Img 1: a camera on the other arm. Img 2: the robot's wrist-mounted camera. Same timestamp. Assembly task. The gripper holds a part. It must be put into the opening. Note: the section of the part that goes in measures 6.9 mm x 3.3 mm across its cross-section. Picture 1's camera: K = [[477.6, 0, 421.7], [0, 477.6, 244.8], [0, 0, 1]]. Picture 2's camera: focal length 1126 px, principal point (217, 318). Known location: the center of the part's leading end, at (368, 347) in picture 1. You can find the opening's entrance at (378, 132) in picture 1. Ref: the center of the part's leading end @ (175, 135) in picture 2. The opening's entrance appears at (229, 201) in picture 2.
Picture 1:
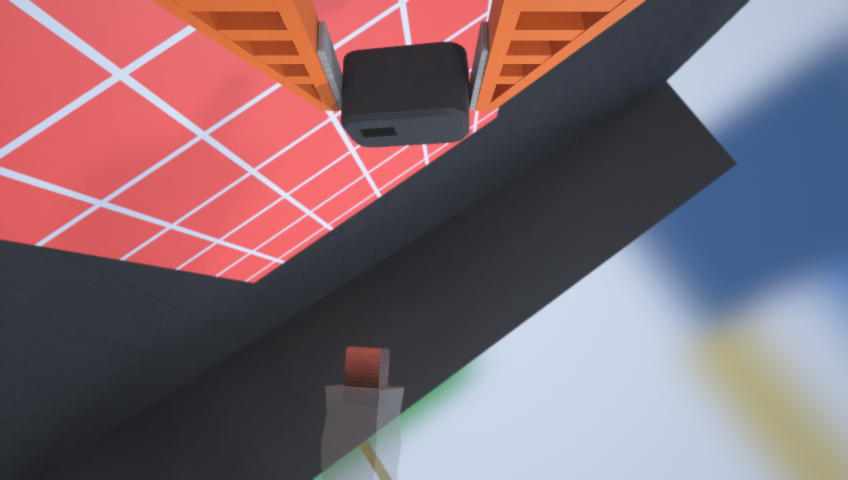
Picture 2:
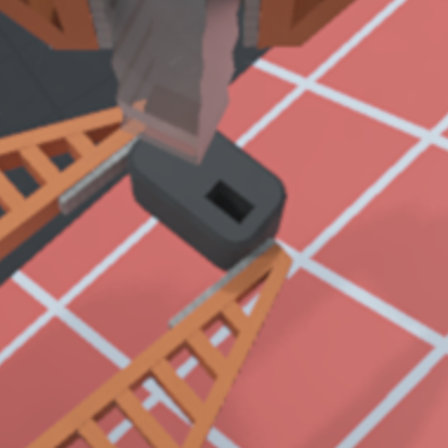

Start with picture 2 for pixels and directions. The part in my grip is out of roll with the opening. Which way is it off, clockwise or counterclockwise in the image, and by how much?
Counterclockwise, by 14°.
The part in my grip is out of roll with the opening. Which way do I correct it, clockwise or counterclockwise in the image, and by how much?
Clockwise, by 14°.
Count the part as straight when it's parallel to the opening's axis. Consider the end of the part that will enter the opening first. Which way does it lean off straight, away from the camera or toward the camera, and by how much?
Away from the camera, 2°
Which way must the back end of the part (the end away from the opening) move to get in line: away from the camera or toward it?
Away from the camera
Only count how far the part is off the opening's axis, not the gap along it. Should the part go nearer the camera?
No
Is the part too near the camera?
Yes
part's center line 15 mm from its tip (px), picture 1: (362, 437)
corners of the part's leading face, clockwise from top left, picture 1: (346, 346), (356, 347), (389, 348), (380, 348)
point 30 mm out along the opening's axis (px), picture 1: (374, 268)
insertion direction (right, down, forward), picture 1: [0.01, -0.98, 0.19]
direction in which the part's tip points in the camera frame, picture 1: [0.04, -0.98, 0.21]
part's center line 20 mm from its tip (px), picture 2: (175, 70)
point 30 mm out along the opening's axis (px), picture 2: (236, 132)
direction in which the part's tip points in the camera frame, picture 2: [-0.04, 0.20, 0.98]
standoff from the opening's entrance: 45.9 mm
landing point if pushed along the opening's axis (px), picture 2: (179, 241)
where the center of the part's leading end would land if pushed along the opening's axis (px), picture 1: (374, 108)
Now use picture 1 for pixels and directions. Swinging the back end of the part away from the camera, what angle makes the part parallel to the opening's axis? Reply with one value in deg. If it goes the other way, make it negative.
0
